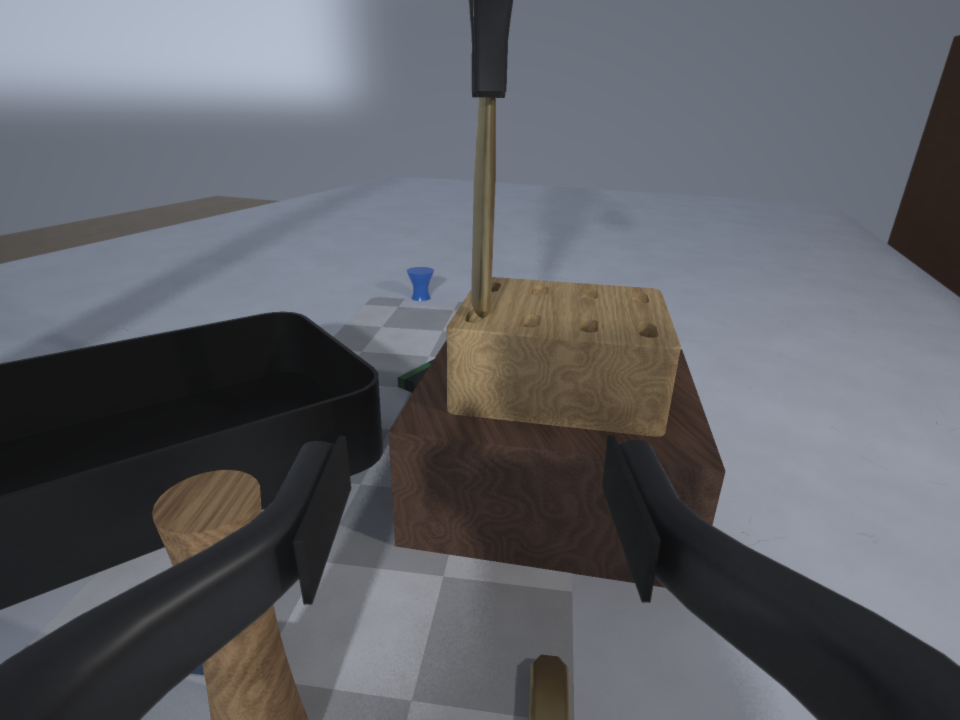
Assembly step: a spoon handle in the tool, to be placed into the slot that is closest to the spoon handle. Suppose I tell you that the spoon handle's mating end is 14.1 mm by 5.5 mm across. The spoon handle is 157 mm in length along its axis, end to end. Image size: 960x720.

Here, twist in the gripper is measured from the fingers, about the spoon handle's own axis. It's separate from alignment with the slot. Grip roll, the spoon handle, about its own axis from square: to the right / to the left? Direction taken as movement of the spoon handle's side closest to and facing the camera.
right

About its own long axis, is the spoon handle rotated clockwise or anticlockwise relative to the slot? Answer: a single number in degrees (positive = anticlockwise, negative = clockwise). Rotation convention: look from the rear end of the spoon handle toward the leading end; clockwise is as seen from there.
32

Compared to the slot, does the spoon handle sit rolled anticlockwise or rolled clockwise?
anticlockwise

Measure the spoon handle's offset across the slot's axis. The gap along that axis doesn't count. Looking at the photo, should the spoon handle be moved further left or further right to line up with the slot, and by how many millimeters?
Further left, 2.1 mm

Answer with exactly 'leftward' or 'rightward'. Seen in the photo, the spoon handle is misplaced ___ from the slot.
rightward

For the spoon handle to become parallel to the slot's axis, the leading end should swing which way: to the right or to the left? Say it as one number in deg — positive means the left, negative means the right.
-1

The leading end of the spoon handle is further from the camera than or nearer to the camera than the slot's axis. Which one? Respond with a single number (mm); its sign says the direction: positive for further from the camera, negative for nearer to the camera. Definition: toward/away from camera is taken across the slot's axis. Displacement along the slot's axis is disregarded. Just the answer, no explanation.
1.8
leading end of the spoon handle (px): x=480, y=314
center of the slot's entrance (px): x=475, y=316
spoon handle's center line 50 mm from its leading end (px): x=484, y=198
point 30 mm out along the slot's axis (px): x=476, y=248
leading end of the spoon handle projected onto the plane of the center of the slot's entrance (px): x=480, y=314
